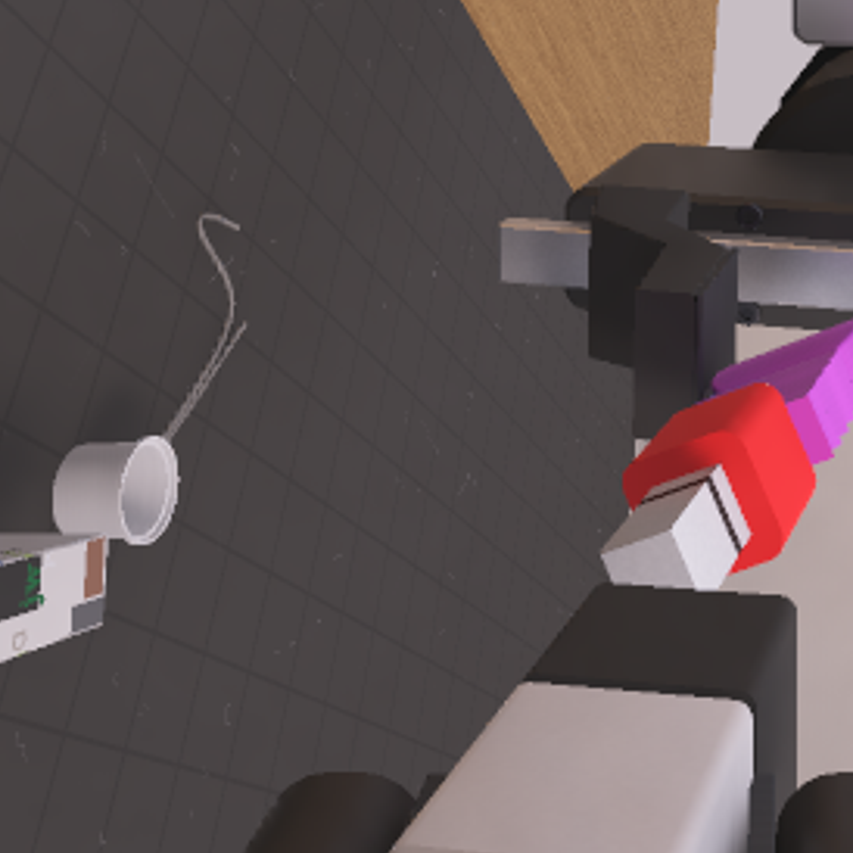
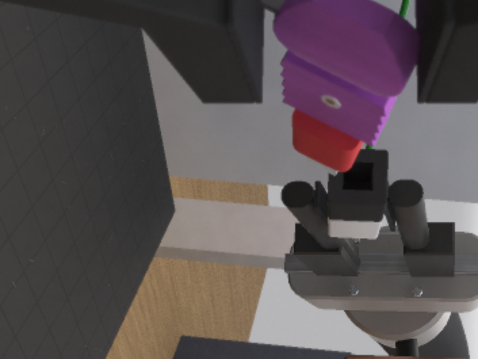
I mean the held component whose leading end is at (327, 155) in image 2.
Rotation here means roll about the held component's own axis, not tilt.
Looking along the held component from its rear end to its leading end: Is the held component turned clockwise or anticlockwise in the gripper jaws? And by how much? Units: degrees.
26.2° clockwise
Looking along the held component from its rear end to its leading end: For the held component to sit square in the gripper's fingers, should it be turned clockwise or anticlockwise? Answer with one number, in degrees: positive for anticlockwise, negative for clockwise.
26.2
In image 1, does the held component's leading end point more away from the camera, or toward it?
toward
